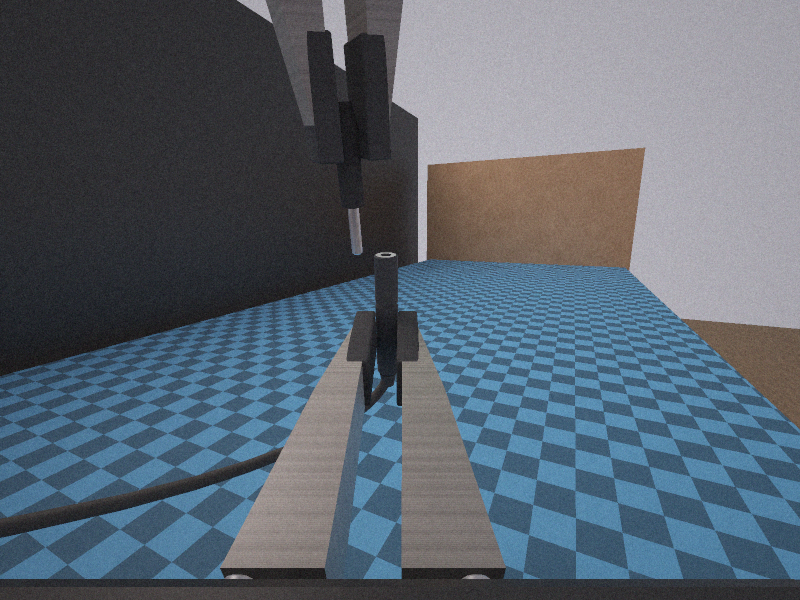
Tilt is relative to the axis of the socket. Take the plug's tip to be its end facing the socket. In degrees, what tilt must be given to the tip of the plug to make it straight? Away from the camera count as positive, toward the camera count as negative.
-5.5°

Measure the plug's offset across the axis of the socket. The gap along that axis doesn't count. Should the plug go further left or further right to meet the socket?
right

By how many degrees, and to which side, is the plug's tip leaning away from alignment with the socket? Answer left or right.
2.3 degrees, right
